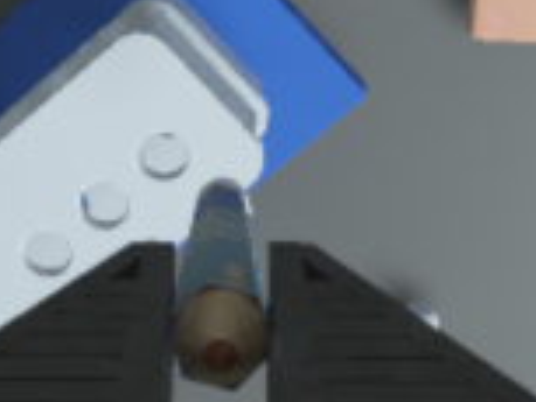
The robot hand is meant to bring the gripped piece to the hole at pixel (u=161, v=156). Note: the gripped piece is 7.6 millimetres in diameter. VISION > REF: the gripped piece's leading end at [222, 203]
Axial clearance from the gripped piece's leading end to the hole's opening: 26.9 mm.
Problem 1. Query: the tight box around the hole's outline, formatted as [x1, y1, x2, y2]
[136, 132, 186, 180]
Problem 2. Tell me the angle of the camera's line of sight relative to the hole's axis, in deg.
23°
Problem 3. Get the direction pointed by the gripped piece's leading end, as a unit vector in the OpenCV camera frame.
[-0.02, 0.11, 0.99]
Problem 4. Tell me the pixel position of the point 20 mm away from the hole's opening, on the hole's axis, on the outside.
[148, 207]
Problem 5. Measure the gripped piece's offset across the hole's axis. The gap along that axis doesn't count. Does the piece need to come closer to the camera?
No.
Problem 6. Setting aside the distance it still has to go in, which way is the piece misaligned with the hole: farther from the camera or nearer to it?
Nearer
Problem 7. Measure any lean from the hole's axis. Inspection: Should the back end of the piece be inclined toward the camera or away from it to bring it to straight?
The back end should be inclined 20° away from the camera.
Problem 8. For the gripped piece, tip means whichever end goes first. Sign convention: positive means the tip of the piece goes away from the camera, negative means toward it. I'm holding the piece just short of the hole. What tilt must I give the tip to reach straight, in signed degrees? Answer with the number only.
-20
